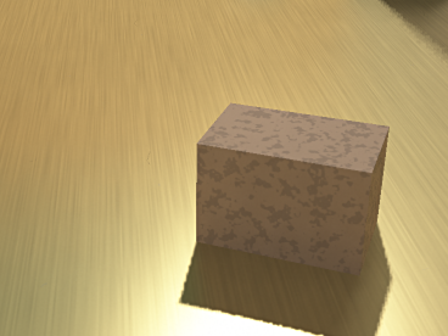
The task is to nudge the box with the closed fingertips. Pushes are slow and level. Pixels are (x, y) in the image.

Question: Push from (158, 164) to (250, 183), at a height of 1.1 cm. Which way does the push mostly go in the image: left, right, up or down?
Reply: right

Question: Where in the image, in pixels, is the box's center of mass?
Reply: (291, 184)

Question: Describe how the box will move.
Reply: It slides, and turns clockwise by about 20° (seen from above).
